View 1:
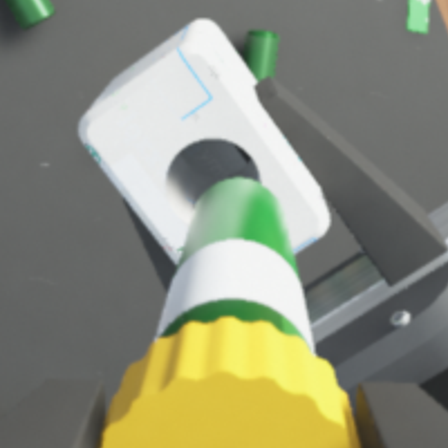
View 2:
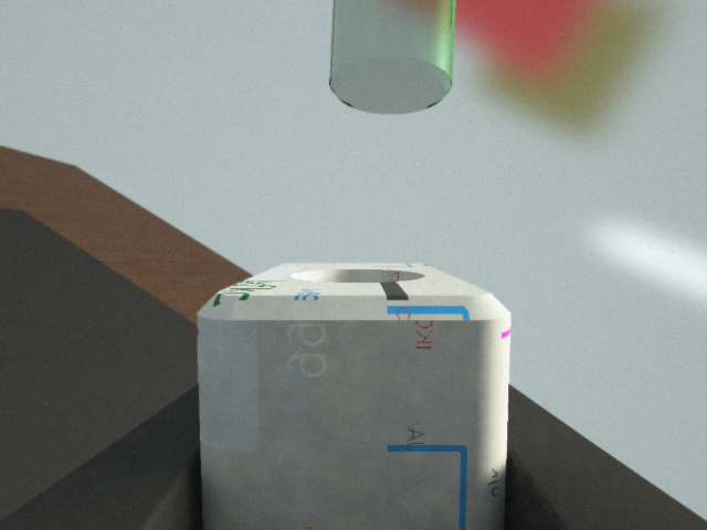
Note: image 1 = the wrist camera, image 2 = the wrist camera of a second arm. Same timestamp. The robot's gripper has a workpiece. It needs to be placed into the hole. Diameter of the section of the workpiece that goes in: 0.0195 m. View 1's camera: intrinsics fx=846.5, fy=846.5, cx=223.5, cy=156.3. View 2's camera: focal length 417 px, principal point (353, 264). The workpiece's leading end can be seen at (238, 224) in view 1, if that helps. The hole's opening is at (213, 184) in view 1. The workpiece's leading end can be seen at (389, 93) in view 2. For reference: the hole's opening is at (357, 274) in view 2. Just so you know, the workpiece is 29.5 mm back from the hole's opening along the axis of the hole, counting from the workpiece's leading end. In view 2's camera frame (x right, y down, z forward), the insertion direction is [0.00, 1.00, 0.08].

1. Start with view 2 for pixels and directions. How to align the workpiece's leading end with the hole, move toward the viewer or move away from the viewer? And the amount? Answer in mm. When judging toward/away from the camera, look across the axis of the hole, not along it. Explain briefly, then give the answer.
View 2: tip at (389, 93), hole at (357, 274)
View 1: tip at (238, 224), hole at (213, 184)
Let g be the gap along the axis, d the offset away from view 2's camera, and s the offset to the right in view 2
s ≈ 5.2 mm
In view 2 it looks 29.1 mm out along the axis: 1.0 g + 0.1 d = 29.1
In view 1 it looks 7.7 mm out along the axis: 0.29 g - 0.76 d - 0.58 s = 7.7
Solving: g = 29.4 mm, d = -2.9 mm
Answer: 2.9 mm away

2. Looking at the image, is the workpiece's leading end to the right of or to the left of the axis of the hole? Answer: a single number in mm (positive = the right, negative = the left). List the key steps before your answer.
Tip at (389, 93), hole at (357, 274)
Gap along the axis ≈ 29.5 mm
Pushed straight in, it lands at (388, 276)
Its miss has a component of 30.6 px to the right
Scale that way ≈ 5.9 px/mm
Offset = 30.6 / 5.9 = 5.2 mm
Answer: 5.2

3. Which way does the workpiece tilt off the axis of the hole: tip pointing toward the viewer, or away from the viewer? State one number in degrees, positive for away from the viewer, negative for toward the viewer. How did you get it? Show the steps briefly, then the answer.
Tip at (389, 93)
10 mm back along its center line: (392, 32)
If it were straight, that would be at (390, 28)
The difference has a component of 2.9 px away from the viewer
At about 3.04 px/mm, that's 2.9 / 3.04 = 1.0 mm
Its tail end leans asin(1.0 / 10) = 6° that way, so its tip points toward the viewer
Answer: -6

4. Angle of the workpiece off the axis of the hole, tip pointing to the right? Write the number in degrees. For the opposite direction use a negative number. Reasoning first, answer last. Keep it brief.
Tip at (389, 93)
10 mm back along its center line: (392, 32)
If it were straight, that would be at (390, 28)
The difference has a component of 2.6 px to the right
At about 6.28 px/mm, that's 2.6 / 6.28 = 0.4 mm
Its tail end leans asin(0.4 / 10) = 2° that way, so its tip points to the left
Answer: -2
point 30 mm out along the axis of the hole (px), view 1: (209, 226)
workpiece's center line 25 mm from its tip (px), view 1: (237, 258)
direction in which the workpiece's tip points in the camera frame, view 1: [0.03, -0.15, 0.99]
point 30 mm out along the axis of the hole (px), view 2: (357, 97)
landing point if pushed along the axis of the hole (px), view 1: (238, 183)

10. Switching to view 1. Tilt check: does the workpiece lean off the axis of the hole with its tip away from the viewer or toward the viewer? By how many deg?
6° away
